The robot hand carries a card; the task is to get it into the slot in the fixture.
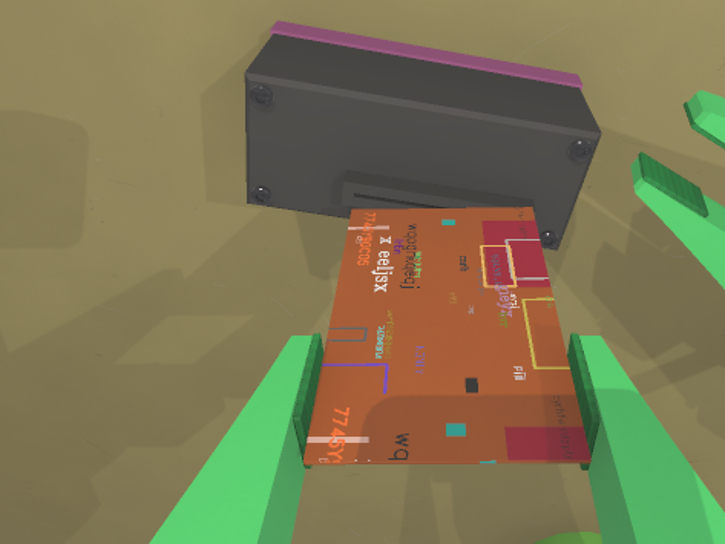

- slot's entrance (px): (438, 208)
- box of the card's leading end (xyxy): [356, 206, 527, 211]
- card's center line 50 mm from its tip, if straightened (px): (441, 323)

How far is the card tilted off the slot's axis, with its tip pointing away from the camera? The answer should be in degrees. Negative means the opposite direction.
-1
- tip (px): (441, 209)
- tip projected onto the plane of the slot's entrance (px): (441, 192)

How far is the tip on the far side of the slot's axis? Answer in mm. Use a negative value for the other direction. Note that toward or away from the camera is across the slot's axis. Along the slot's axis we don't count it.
-5.9
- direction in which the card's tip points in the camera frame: [0.01, -0.63, 0.78]

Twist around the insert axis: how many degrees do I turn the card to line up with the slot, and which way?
11°, clockwise

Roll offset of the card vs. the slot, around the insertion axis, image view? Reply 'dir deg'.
ccw 11
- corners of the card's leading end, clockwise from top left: (356, 209), (527, 206), (527, 209), (356, 211)
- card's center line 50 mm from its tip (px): (444, 327)
